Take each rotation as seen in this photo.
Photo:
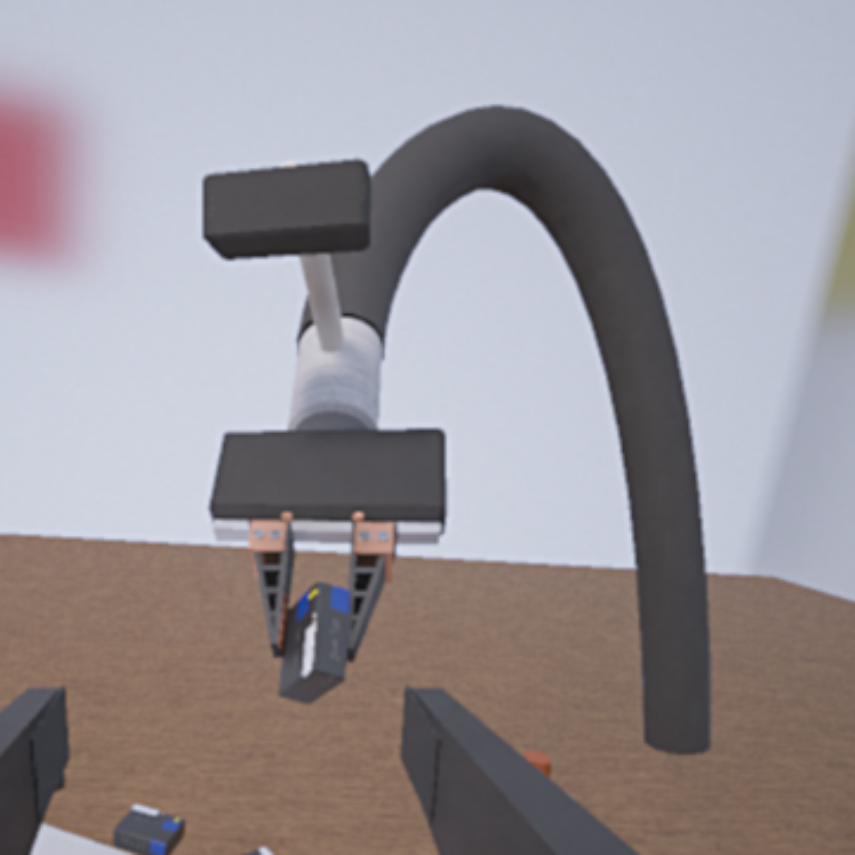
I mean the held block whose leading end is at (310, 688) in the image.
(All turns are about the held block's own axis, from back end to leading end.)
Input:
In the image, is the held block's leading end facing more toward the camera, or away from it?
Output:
Toward
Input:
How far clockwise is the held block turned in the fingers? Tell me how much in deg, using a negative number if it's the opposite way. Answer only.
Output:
30.3
